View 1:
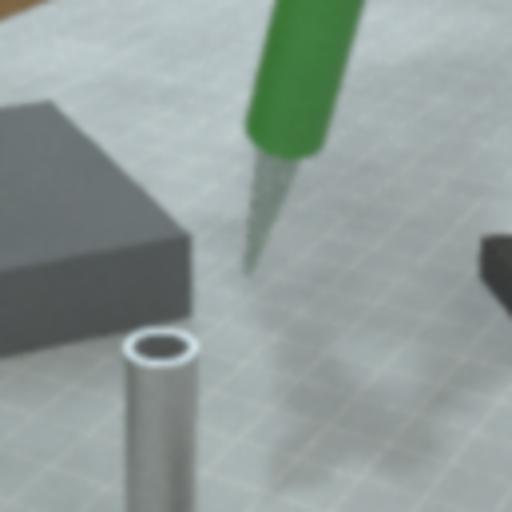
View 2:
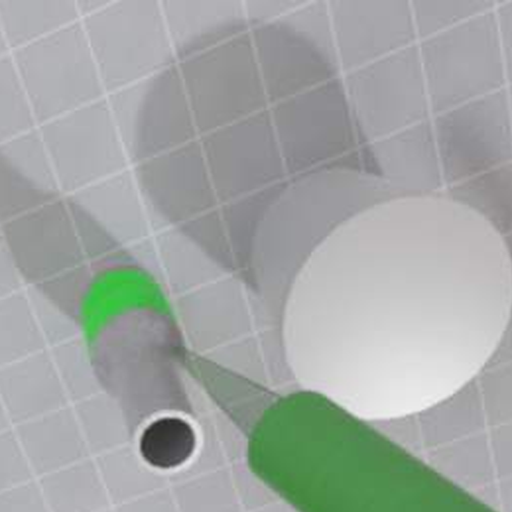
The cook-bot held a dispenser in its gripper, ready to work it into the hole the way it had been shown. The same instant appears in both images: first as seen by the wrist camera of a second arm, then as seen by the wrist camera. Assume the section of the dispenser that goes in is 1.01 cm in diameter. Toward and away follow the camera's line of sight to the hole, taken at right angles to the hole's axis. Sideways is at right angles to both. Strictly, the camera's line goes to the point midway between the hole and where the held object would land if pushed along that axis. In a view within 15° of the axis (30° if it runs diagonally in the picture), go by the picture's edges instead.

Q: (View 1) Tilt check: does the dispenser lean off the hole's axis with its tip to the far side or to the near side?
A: Far side
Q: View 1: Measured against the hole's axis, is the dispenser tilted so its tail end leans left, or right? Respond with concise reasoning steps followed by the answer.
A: Tip at (247, 271)
50 mm back along its center line: (297, 84)
If it were straight, that would be at (251, 41)
The difference has a component of 43.6 px right
At about 5.16 px/mm, that's 43.6 / 5.16 = 8.4 mm
Its tail end leans asin(8.4 / 50) = 10° that way, so its tip points left
Answer: Right
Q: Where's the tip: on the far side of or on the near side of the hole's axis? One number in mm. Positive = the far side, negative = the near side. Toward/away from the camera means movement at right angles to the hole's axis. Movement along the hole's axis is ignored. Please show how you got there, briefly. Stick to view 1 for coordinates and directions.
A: View 1: tip at (247, 271), hole at (161, 346)
View 2: tip at (176, 349), hole at (167, 443)
Let g be the gap along the axis, d the offset away from view 1's camera, and s the offset to the right in view 1
s ≈ 17.4 mm
In view 1 it looks 14.8 mm out along the axis: 0.88 g + 0.48 d - 0.01 s = 14.8
In view 2 it looks -16.0 mm out along the axis: 0.44 g - 0.77 d - 0.46 s = -16.0
Solving: g = 8.7 mm, d = 15.3 mm
Answer: 15.3
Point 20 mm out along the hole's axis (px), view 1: (161, 254)
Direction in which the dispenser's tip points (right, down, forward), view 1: [-0.19, 0.82, 0.54]
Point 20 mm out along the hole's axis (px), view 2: (182, 486)
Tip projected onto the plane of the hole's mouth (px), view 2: (169, 334)
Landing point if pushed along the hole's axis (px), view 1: (247, 310)
